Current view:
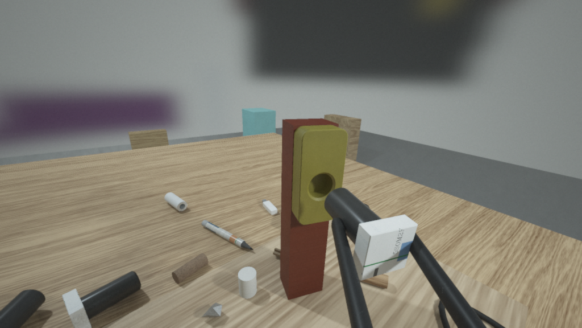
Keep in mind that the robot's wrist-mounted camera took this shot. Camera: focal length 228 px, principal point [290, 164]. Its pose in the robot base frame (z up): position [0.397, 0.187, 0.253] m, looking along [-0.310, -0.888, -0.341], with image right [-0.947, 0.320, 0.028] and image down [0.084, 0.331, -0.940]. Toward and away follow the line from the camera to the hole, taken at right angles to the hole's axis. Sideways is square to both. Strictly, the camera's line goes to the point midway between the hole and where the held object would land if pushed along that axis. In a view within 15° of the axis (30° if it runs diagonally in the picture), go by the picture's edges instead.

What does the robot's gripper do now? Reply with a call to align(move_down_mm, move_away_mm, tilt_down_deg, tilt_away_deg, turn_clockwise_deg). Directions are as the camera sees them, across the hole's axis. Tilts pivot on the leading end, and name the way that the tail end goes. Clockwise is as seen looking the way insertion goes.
align(0.8, 0.7, -1, -2, 0)

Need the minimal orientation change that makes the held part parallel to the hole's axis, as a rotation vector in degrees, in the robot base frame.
[3, 0, -1]

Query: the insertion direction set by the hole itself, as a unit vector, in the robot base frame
[0.00, -1.00, 0.00]
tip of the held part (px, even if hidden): [336, 199]
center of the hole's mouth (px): [321, 186]
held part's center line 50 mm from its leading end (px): [375, 239]
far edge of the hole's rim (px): [329, 194]
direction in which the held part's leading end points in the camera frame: [-0.33, -0.37, 0.87]
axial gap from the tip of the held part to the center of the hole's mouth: 28.1 mm
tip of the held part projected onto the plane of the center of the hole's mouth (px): [321, 185]
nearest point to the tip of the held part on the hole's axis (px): [336, 201]
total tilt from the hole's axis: 3 degrees
